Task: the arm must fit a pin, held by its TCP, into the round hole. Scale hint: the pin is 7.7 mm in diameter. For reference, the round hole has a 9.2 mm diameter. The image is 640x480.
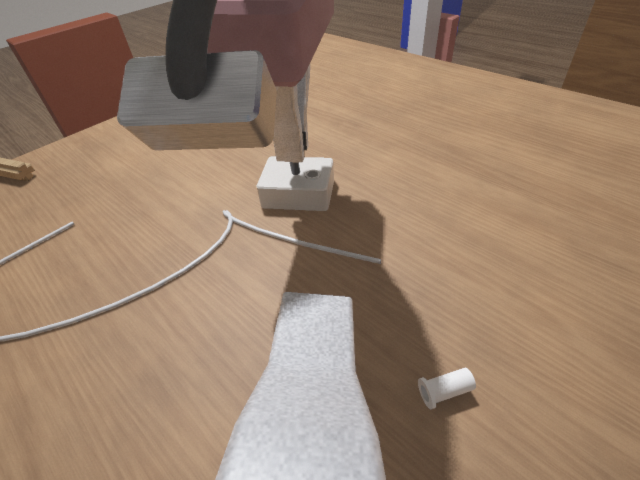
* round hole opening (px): (312, 173)
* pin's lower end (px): (296, 172)
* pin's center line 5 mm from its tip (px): (295, 168)
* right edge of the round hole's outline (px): (318, 173)
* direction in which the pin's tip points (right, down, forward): [0.08, 0.60, 0.79]
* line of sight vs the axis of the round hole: 55°
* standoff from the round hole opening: 1.8 mm
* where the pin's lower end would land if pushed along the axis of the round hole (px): (296, 174)
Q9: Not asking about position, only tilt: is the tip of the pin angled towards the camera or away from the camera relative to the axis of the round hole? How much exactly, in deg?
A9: Can't tell exactly from this view: somewhere between 3° towards and 29° away. I'd look again from closer, or from another side.
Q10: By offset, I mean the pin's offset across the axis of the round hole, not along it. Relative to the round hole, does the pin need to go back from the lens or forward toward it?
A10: Forward toward the lens, 2.2 mm.
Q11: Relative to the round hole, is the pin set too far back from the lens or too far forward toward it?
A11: Too far back from the lens, 2.2 mm.
